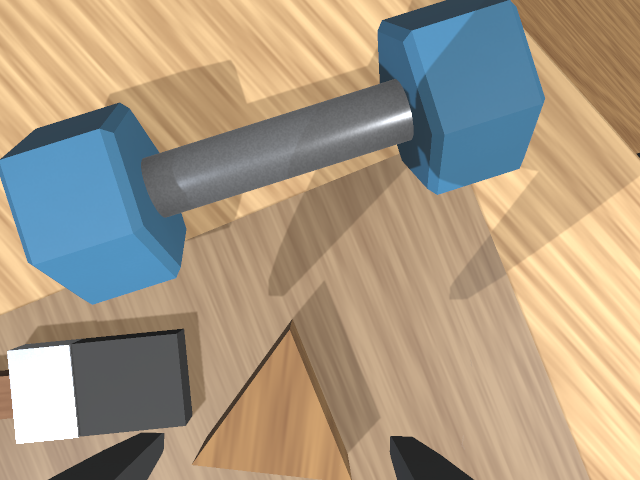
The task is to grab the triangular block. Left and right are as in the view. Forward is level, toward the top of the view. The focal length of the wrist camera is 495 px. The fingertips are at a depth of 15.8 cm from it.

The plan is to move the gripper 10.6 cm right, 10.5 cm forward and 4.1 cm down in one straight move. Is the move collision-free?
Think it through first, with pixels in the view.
Path of the gripper's tip: (277, 442) to (545, 139)
Height above the table: 6.4 cm to 2.3 cm
After 13.1 cm, a finger hits the dumbbell at (431, 153).
Answer: No.
